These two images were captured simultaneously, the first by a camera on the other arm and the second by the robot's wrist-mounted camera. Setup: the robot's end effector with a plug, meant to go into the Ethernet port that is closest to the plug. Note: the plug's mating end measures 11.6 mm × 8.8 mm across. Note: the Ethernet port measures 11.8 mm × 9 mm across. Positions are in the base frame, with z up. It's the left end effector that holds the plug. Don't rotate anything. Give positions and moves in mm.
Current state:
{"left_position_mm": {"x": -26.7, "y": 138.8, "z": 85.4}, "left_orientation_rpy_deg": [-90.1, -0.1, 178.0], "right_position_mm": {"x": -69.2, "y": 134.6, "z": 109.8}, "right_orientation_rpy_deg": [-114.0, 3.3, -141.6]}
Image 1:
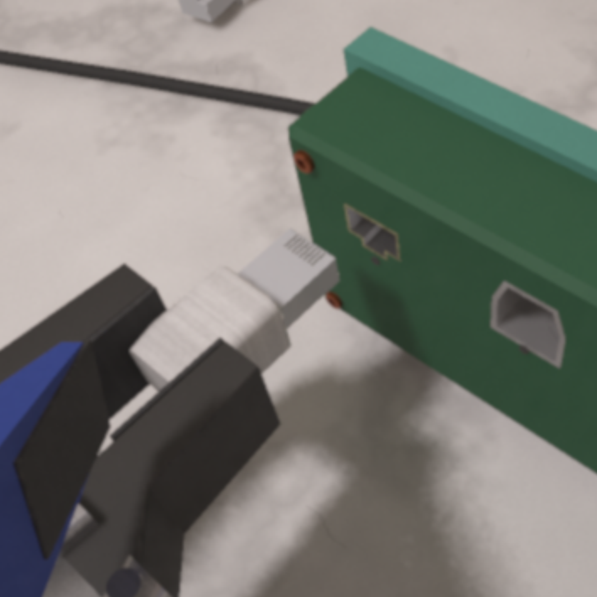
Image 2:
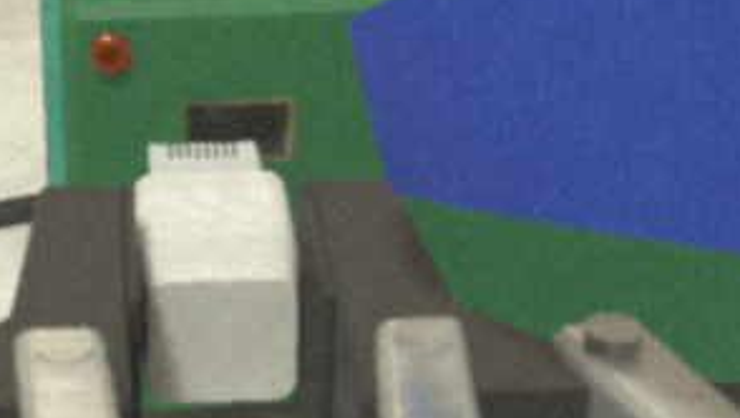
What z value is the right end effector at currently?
109.8
